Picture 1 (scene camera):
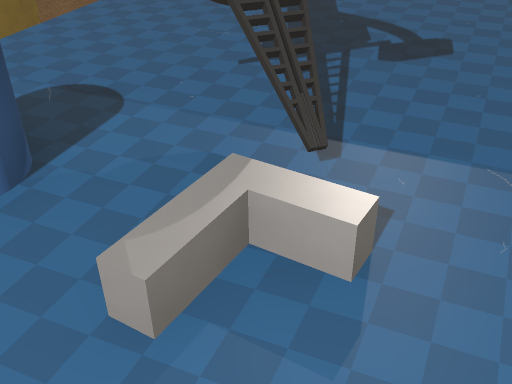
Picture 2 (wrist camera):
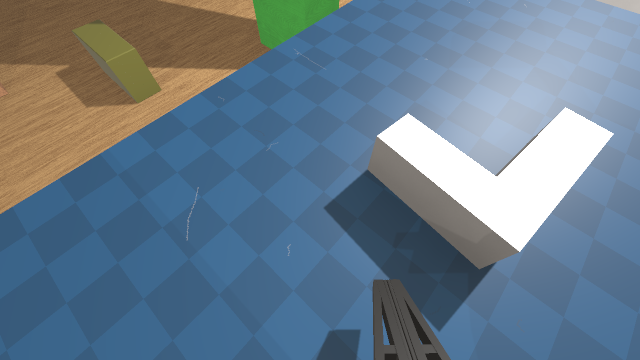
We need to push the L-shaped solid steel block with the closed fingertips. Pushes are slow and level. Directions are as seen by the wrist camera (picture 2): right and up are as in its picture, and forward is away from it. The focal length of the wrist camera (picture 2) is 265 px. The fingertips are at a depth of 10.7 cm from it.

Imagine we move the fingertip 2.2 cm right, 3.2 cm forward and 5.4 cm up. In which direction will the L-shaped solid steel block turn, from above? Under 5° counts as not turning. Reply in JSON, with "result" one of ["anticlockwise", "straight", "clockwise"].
{"result": "clockwise"}
